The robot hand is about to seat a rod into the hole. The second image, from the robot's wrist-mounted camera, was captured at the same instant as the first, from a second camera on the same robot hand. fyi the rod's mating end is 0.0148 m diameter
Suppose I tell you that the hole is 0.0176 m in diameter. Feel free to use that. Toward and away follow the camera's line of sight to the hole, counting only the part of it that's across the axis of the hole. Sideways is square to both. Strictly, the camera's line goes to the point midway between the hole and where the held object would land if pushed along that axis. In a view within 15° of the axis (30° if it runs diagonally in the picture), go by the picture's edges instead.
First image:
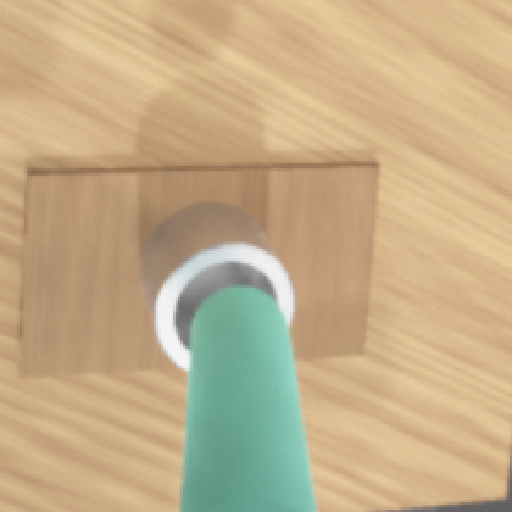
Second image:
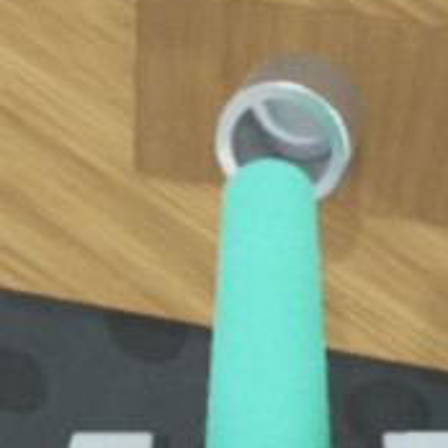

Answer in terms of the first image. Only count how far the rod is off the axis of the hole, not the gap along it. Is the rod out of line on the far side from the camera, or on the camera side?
On the camera side, 3.1 mm.
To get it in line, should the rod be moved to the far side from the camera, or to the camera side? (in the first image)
To the far side from the camera, 3.1 mm.
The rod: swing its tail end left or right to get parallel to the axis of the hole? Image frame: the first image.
right
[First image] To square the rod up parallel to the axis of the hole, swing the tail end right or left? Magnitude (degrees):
right, 9°
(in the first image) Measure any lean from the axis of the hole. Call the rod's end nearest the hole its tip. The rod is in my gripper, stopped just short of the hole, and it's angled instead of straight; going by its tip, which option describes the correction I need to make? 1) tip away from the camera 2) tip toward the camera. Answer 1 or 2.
2
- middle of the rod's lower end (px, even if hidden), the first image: (239, 329)
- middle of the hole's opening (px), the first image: (226, 312)
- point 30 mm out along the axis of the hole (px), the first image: (277, 427)
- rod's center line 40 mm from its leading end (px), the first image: (246, 472)
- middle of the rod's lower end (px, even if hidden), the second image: (268, 192)
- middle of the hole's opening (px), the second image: (280, 147)
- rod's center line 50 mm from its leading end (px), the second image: (268, 419)
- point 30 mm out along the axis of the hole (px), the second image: (235, 228)
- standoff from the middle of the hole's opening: 10.7 mm
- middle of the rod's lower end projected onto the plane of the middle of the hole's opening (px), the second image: (283, 165)
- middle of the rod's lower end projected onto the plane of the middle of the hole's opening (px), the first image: (223, 294)
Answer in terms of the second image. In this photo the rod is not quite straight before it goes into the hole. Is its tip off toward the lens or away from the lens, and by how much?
Toward the lens, 2°
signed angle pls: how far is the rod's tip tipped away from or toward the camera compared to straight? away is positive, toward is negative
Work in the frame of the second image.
-2°
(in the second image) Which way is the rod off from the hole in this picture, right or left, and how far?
Right, 1.8 mm
